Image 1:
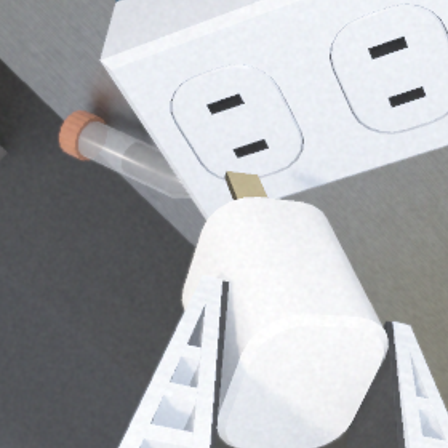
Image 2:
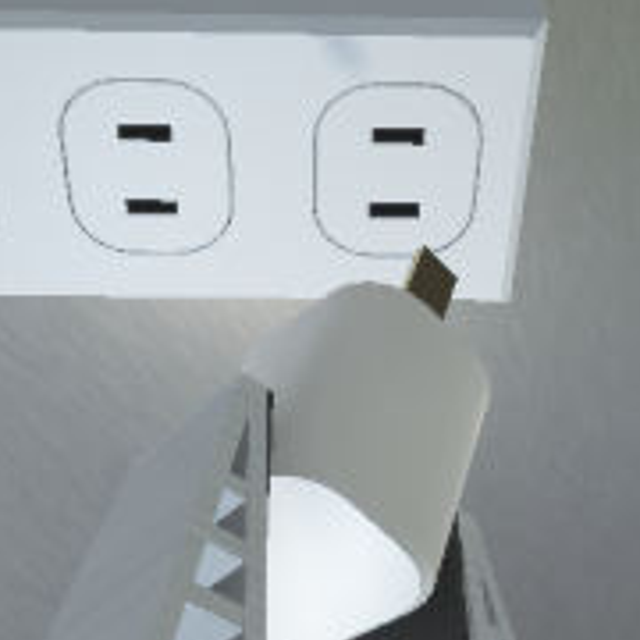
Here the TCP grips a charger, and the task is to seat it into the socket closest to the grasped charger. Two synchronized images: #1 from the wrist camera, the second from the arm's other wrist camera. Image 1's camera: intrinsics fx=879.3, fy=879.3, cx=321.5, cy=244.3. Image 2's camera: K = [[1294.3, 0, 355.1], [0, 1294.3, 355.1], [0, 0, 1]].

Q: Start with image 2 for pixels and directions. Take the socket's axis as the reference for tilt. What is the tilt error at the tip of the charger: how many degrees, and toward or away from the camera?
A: 3° away from the camera
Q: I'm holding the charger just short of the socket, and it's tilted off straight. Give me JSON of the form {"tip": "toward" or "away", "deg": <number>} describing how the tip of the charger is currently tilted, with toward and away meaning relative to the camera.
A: {"tip": "away", "deg": 3}
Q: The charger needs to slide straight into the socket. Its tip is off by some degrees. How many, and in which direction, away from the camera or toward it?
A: 3 degrees, away from the camera.
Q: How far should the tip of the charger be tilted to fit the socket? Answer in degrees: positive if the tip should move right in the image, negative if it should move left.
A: -16°
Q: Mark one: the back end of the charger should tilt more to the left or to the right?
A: right
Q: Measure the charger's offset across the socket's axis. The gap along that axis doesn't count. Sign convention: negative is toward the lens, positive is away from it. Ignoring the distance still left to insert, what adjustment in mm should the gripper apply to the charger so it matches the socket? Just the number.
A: -0.8
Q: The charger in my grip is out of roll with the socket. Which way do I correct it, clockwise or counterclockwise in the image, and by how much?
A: Counterclockwise, by 42°.
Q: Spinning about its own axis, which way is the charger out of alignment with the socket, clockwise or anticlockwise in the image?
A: It's out clockwise.
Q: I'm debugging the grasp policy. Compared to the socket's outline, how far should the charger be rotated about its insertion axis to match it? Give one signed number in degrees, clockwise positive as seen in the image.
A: -42°
